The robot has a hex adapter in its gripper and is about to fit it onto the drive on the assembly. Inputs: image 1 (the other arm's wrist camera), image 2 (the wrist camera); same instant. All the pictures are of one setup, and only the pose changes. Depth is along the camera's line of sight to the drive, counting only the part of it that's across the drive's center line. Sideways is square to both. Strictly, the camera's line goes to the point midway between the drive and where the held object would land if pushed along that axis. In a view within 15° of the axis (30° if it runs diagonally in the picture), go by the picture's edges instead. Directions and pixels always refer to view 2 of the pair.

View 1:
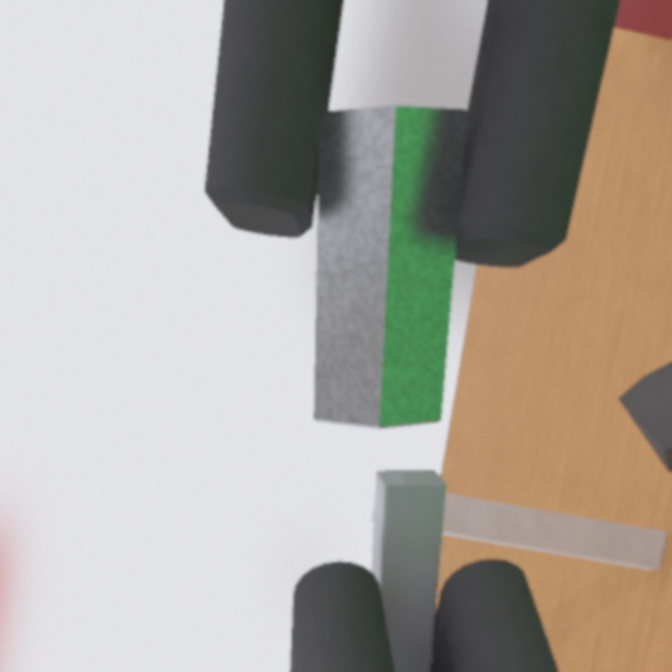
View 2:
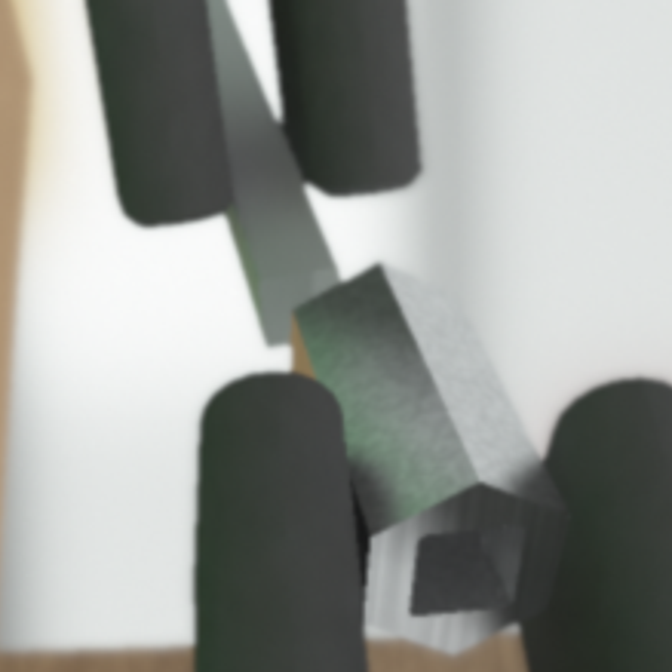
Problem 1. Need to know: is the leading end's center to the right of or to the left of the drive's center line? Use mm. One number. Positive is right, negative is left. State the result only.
4
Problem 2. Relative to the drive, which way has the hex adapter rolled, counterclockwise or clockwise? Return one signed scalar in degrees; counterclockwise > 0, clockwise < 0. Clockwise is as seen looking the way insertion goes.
-6
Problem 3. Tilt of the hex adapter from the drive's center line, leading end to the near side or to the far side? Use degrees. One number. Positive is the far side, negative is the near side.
0
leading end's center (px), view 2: (371, 343)
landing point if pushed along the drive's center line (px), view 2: (352, 298)
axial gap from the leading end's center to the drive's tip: 6 mm

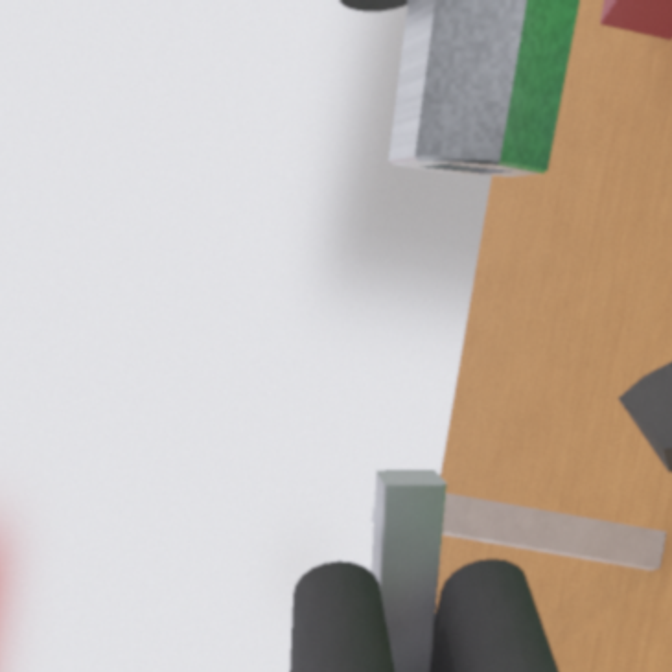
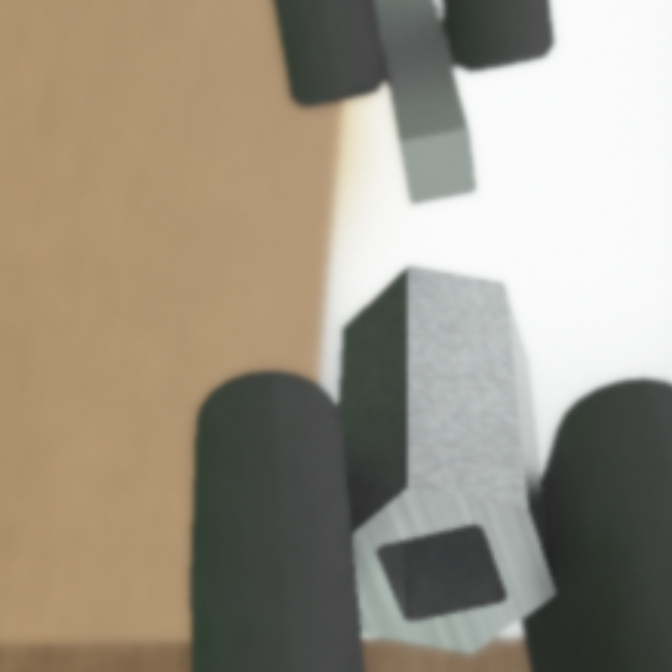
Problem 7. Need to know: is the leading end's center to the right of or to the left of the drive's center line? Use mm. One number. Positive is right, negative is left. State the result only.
-3
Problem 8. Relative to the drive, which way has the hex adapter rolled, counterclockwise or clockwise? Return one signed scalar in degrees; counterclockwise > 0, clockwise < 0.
9
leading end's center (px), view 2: (435, 341)
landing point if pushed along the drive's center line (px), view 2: (404, 170)
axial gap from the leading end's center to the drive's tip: 28 mm
